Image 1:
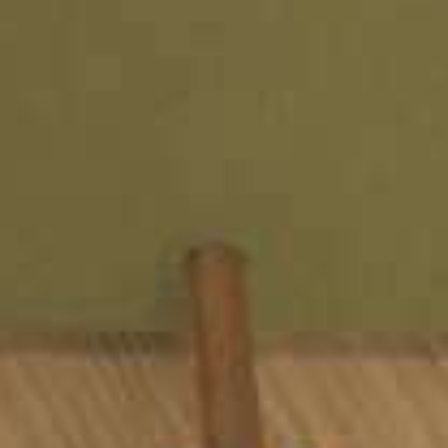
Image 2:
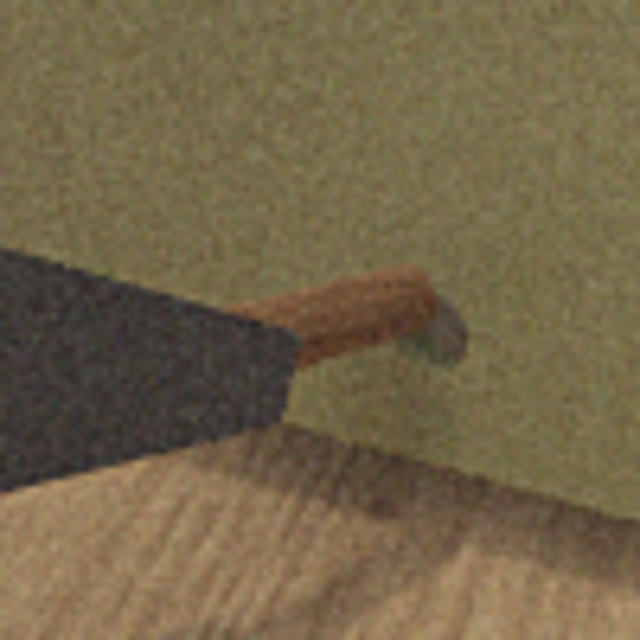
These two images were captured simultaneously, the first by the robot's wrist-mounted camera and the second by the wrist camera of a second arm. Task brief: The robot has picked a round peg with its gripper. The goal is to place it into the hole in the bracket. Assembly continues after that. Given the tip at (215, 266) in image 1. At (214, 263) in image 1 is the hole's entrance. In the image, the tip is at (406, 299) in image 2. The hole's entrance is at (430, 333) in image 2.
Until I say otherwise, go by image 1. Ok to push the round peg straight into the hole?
Not yet. Tilt the round peg's tail end 5 degrees left and 6 degrees away from the camera, pivoting on its tip. Shift the round peg 4.6 mm away from the camera. Then guide it straight in.
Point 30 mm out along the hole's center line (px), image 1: (208, 434)
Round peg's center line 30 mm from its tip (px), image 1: (231, 427)
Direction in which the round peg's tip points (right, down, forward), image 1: [-0.03, -0.66, 0.75]
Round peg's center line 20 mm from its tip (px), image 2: (308, 326)
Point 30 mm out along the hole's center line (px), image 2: (256, 401)
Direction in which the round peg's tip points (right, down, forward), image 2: [0.52, -0.17, 0.83]
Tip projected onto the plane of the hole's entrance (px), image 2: (437, 288)
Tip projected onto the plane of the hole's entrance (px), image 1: (216, 237)
